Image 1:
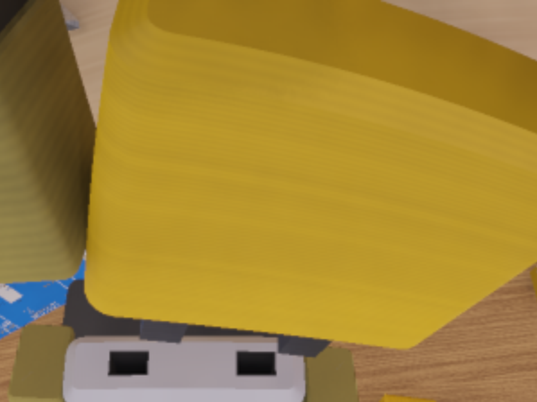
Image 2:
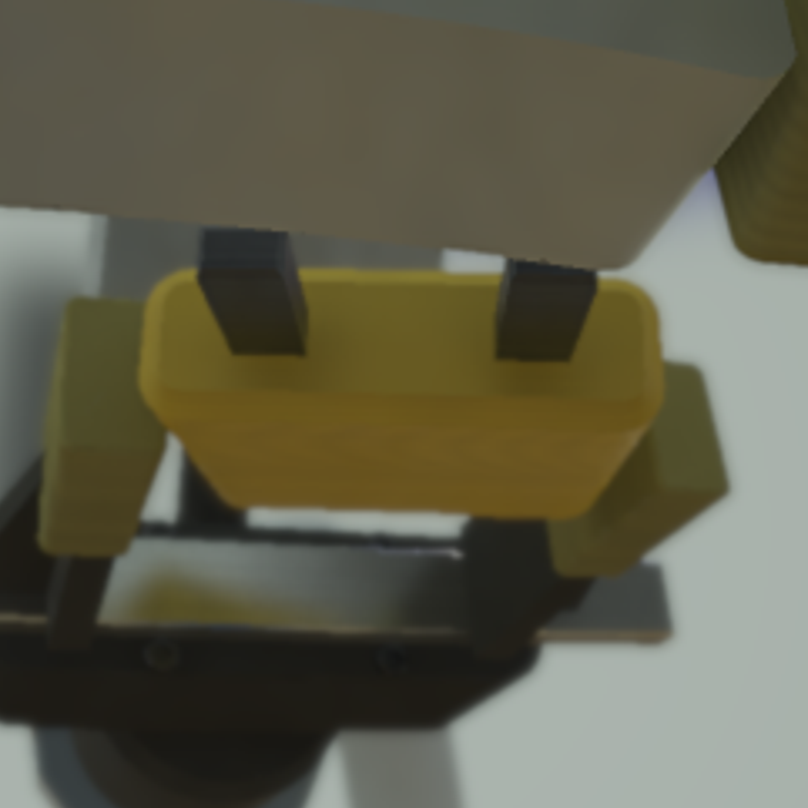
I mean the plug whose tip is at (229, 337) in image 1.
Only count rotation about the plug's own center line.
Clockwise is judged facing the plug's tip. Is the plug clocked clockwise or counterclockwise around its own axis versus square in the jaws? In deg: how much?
clockwise, 2.9°
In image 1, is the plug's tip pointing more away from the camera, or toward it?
away
